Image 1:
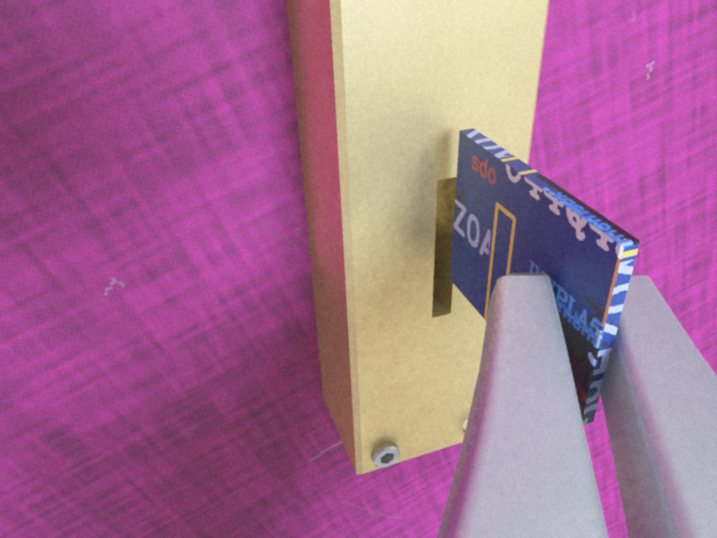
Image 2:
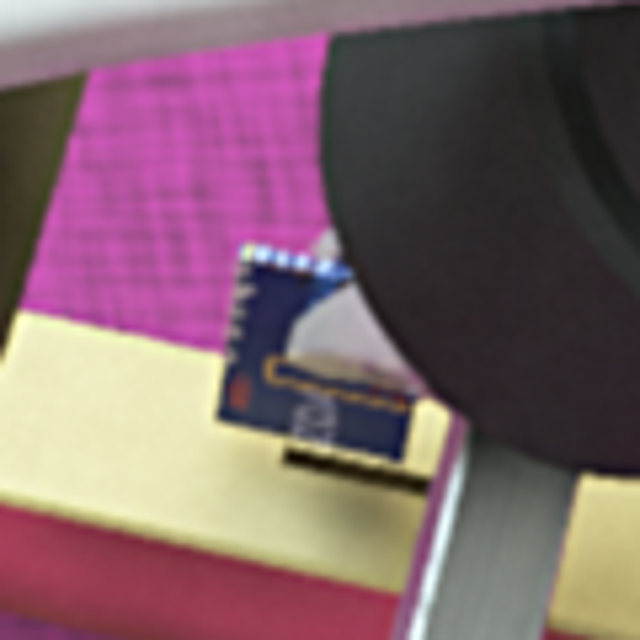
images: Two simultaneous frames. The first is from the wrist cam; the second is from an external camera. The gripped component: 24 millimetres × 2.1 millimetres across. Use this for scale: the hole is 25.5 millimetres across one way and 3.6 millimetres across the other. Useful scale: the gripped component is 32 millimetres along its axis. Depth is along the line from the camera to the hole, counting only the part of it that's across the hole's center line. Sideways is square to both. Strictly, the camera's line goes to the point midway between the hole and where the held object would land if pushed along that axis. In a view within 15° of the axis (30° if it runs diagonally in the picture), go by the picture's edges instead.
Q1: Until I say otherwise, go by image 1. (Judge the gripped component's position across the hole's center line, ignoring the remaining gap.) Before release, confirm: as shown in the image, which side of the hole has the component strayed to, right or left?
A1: Right
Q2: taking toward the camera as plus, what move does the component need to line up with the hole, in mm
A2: -7.6 mm
